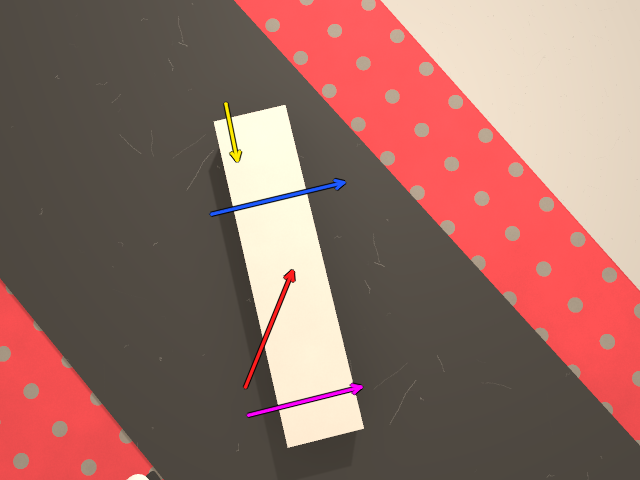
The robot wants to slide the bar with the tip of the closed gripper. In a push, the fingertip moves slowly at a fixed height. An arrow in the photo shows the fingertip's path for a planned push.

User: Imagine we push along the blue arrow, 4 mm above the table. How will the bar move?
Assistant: It slides, and turns clockwise by about 40° (seen from above).
